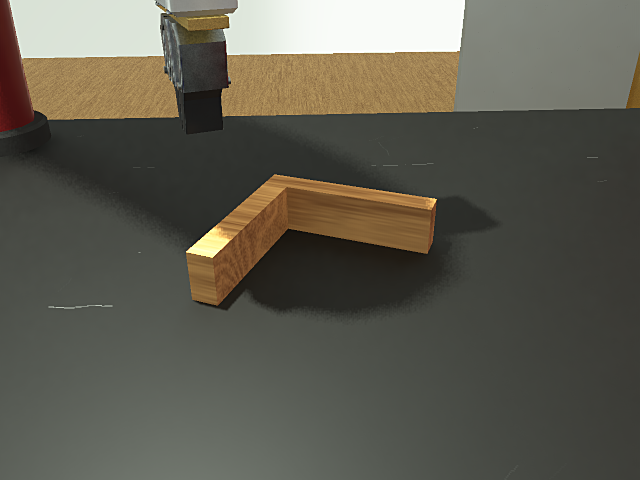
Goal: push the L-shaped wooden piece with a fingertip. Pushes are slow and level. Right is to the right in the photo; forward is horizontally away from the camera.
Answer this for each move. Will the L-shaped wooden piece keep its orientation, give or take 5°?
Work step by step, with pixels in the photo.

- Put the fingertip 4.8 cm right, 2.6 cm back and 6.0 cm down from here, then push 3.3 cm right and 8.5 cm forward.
Center of mass: (301, 224)
Path: (281, 233) to (332, 178)
Looking along the push, its line passes 0.1 cm left of the center of mass.
That leaves almost no lever to turn it.
Answer: Yes.
